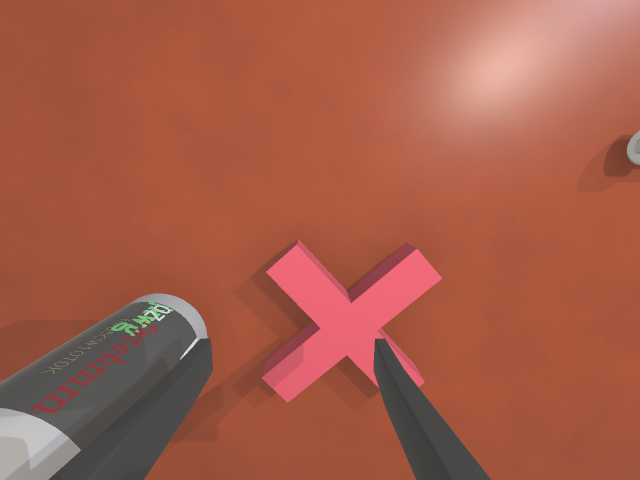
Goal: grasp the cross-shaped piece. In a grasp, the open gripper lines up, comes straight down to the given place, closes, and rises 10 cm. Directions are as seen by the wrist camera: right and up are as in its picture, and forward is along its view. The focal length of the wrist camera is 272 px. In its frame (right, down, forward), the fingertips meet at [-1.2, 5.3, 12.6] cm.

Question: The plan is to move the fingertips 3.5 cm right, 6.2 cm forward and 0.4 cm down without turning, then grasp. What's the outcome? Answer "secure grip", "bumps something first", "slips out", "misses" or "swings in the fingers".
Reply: secure grip

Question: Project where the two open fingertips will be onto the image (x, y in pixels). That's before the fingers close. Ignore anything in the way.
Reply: [298, 323] and [406, 323]

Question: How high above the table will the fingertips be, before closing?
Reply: 1.4 cm

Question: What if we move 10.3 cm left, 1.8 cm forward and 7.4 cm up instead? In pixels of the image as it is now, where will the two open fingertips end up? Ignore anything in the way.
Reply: [29, 199] and [173, 200]

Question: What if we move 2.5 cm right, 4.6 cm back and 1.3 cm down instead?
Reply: [236, 465] and [490, 463]

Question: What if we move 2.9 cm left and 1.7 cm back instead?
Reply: [121, 373] and [310, 373]

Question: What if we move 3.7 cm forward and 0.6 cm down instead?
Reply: [236, 339] and [361, 339]
